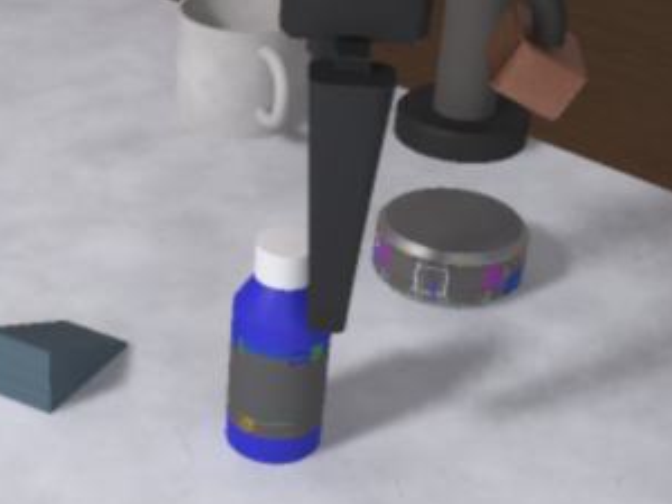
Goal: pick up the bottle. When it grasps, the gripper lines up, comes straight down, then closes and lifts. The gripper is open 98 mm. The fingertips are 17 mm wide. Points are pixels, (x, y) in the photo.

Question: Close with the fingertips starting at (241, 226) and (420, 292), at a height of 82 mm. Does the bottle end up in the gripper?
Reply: No
